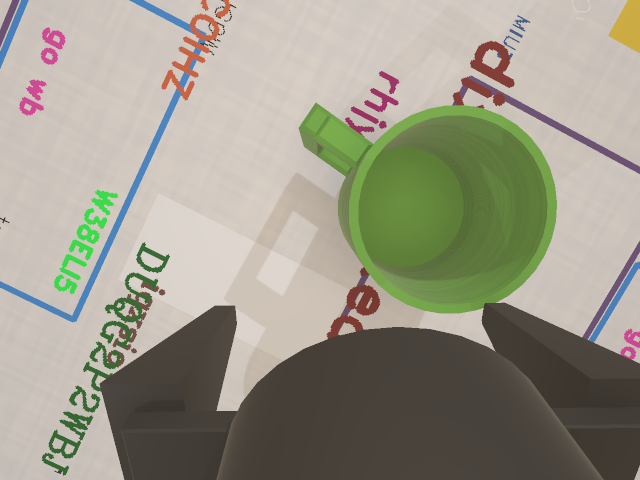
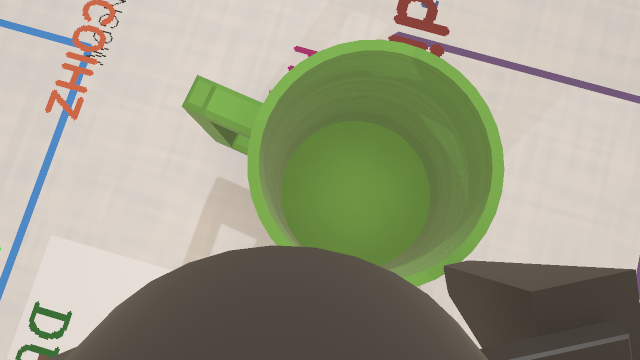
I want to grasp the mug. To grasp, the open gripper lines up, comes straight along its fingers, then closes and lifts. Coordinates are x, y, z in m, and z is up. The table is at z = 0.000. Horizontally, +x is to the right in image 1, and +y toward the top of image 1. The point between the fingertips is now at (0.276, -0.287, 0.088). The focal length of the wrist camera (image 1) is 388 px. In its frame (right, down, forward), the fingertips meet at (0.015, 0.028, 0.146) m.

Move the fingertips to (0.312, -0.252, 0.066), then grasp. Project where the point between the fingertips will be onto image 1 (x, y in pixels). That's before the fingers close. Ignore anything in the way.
(439, 219)

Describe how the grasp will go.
It's held firmly, and lifts cleanly.

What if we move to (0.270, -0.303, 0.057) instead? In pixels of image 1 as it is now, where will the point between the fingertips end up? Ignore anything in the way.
(338, 327)

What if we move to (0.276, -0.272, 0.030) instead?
(348, 253)

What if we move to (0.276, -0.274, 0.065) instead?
(354, 269)

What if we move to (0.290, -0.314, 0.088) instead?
(395, 382)
